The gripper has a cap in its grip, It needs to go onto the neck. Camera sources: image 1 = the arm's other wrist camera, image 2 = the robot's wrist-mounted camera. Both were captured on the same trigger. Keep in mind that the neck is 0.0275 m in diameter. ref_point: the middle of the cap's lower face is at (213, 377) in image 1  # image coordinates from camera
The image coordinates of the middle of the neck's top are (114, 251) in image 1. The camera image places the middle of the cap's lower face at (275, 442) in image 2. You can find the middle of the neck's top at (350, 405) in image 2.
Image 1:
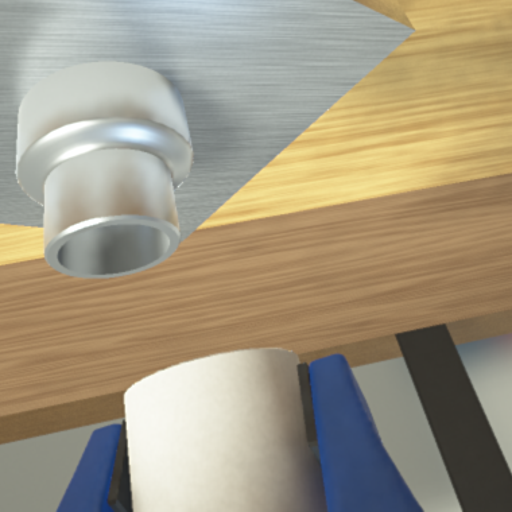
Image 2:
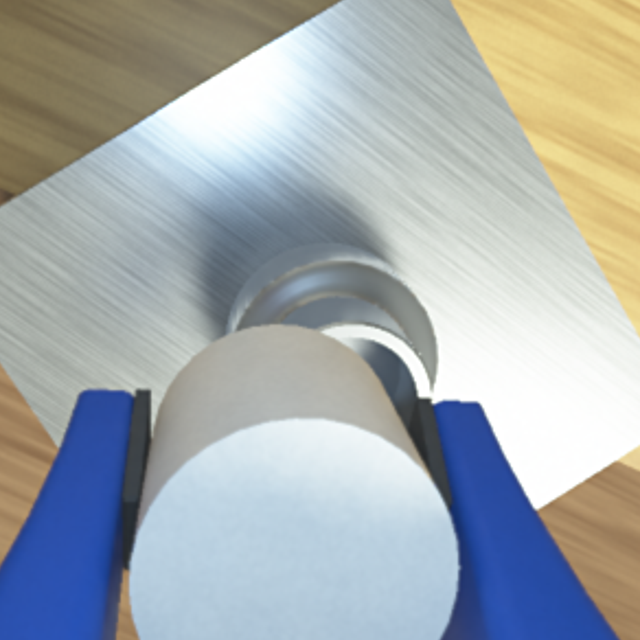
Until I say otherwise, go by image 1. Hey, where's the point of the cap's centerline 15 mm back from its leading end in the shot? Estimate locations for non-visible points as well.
(230, 478)

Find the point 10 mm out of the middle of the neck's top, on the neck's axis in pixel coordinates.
(118, 299)

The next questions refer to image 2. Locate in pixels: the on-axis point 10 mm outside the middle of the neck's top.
(360, 430)

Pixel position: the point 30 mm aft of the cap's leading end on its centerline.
(296, 575)

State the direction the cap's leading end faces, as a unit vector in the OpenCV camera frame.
[-0.10, -0.11, 0.99]

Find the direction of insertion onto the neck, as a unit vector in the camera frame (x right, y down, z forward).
[-0.10, -0.10, 0.99]

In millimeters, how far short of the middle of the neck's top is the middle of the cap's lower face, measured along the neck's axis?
27.3 mm

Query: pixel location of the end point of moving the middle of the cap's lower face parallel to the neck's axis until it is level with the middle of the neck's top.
(263, 370)

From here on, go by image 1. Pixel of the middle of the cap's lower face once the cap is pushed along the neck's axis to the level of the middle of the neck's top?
(188, 236)

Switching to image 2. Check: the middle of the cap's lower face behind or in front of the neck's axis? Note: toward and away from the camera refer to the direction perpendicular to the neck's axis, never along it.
in front
